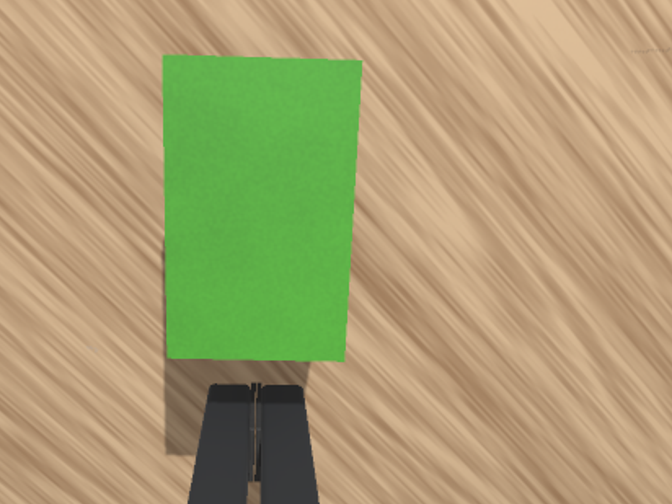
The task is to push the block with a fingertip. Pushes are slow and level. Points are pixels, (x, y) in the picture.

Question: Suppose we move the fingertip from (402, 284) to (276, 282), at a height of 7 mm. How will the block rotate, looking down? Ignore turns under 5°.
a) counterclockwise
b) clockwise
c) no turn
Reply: b

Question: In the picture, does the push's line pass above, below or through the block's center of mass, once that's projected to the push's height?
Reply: Below it

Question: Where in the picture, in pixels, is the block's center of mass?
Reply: (259, 199)
